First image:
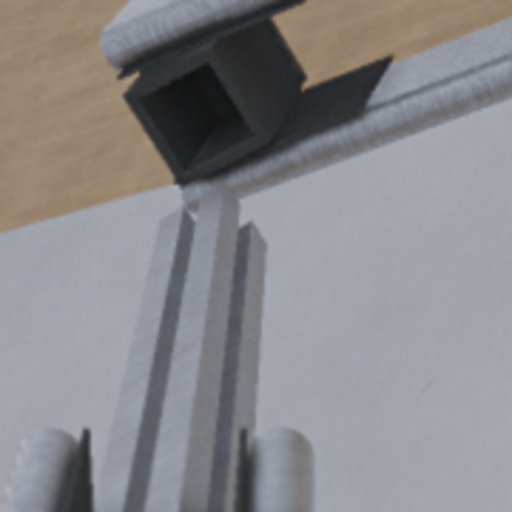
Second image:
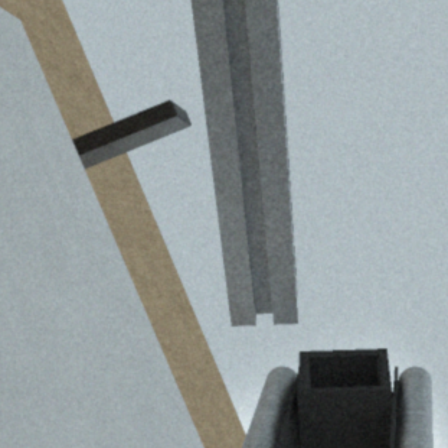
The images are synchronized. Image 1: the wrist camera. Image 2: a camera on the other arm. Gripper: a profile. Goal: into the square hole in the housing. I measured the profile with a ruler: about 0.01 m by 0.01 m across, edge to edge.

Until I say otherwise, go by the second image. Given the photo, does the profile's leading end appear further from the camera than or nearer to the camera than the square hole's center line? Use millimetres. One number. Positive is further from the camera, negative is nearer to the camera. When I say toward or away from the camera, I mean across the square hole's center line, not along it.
2.1
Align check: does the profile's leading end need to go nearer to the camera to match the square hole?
Yes
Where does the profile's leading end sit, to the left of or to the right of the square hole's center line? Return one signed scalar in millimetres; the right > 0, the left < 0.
-11.7
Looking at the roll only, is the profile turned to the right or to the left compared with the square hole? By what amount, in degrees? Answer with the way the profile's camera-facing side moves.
Right, 1 degree
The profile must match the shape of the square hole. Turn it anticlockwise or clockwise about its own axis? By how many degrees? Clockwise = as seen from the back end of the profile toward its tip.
Clockwise, 1 degree
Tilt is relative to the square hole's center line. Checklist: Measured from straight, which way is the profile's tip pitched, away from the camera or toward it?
The tip is pitched 14° away from the camera.
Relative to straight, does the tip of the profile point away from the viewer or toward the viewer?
away
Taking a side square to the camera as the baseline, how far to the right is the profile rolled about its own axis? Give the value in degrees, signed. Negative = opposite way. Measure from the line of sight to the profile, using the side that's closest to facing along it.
-4
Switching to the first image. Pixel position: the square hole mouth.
(195, 118)
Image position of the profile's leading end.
(213, 231)
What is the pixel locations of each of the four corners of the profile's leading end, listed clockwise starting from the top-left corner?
(160, 219), (225, 179), (267, 243), (202, 282)
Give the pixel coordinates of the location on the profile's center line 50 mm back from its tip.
(193, 371)
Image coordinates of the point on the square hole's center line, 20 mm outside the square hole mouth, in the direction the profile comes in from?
(155, 178)
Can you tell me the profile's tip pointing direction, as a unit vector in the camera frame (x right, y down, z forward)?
[-0.01, -0.42, 0.91]
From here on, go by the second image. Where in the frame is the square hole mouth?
(344, 369)
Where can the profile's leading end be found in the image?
(265, 305)
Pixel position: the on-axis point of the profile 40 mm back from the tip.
(241, 53)
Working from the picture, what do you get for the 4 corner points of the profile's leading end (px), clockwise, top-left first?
(233, 287), (297, 285), (298, 323), (231, 326)
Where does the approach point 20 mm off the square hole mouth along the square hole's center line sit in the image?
(339, 249)
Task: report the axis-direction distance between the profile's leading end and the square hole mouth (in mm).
10.7 mm
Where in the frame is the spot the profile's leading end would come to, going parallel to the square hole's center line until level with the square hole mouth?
(270, 367)
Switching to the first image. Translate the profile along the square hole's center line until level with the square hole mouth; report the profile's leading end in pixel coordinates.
(233, 198)
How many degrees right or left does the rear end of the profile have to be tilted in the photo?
12° left.
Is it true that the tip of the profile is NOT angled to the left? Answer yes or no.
no
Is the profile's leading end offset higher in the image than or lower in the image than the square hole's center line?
Lower
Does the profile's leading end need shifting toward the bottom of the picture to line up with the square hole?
No
